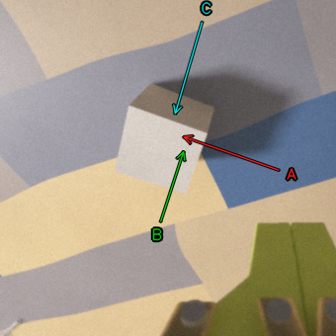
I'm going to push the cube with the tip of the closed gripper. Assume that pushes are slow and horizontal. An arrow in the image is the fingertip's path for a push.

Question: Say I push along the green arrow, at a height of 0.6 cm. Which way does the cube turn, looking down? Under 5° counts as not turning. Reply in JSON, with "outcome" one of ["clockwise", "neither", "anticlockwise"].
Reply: {"outcome": "anticlockwise"}
